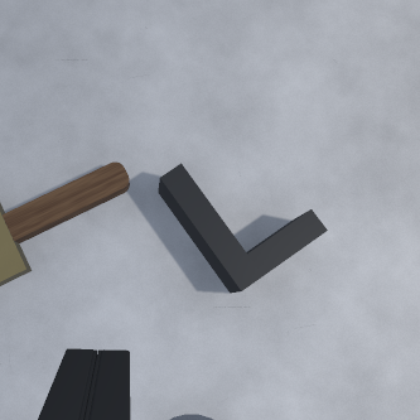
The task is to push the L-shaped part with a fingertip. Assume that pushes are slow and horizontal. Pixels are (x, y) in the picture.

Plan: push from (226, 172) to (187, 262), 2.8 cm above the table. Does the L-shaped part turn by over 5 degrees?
Yes.
